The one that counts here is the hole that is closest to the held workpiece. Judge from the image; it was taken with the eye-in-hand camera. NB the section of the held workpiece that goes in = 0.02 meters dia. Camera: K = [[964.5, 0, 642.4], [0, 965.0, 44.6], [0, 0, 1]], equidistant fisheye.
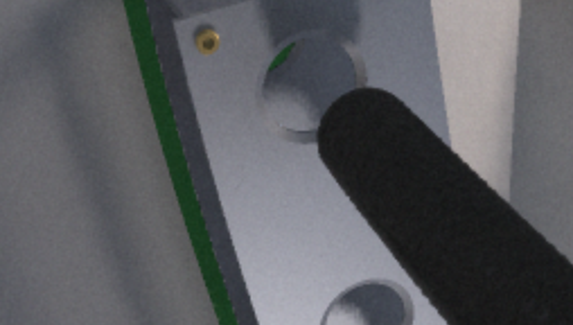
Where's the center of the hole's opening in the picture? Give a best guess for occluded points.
[312, 87]
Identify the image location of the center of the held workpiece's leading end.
[362, 132]
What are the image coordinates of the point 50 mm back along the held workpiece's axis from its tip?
[474, 257]
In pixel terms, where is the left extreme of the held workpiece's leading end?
[319, 143]
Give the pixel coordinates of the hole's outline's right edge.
[358, 74]
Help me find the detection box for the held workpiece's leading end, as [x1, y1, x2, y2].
[318, 89, 404, 174]
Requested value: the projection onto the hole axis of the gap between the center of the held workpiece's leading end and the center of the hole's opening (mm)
14.8 mm
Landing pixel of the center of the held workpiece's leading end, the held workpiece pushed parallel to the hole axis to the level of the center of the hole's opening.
[334, 106]
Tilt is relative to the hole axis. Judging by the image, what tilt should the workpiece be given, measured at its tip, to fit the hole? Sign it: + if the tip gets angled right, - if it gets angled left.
-3°
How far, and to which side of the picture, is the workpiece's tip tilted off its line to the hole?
3° to the right
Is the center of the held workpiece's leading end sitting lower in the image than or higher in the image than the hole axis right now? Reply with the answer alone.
Lower
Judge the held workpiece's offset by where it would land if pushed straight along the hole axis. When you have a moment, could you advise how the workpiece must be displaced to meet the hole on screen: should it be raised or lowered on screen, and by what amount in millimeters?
Raised, 5.4 mm
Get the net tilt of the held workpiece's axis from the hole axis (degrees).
3 deg
